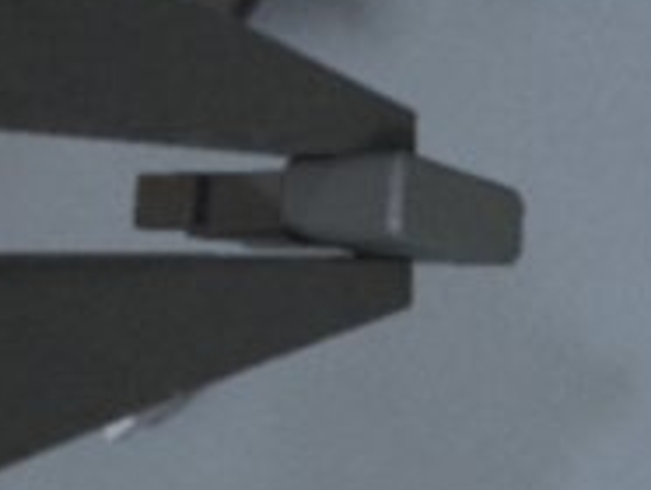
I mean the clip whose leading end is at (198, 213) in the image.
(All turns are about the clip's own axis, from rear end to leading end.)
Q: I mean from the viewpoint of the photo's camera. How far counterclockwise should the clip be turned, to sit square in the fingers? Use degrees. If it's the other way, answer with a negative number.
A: 5.9

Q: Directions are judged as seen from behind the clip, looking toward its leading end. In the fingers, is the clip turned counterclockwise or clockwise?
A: clockwise

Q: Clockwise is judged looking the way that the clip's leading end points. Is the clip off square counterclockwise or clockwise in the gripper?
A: clockwise

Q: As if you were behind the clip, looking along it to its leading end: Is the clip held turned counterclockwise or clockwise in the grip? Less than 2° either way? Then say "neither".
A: clockwise
